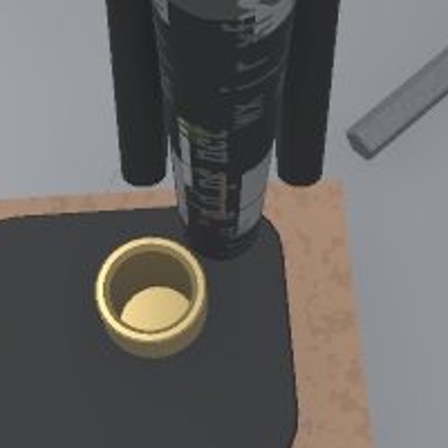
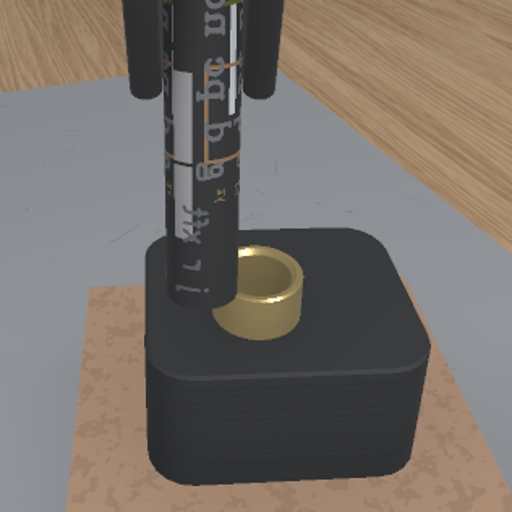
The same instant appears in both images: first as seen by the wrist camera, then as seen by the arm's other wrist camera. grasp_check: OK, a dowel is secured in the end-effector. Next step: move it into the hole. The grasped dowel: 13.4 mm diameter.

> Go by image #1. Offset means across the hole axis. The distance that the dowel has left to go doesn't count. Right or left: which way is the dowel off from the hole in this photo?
It's off to the right.
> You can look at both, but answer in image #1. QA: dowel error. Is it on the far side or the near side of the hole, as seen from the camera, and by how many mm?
Far side, 9.1 mm
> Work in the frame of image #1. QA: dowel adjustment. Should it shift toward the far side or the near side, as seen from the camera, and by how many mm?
Near side, 9.1 mm
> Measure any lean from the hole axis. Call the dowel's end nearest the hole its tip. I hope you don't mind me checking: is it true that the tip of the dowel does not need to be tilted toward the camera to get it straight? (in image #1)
No
